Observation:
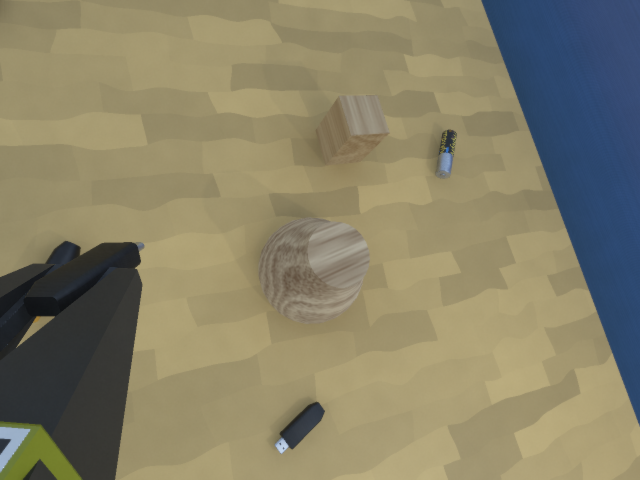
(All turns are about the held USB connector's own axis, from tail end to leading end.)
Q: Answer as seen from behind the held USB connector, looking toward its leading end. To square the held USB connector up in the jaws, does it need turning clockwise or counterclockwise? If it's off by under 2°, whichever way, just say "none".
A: Clockwise

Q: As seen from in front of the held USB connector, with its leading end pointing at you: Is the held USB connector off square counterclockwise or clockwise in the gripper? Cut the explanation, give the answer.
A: Clockwise
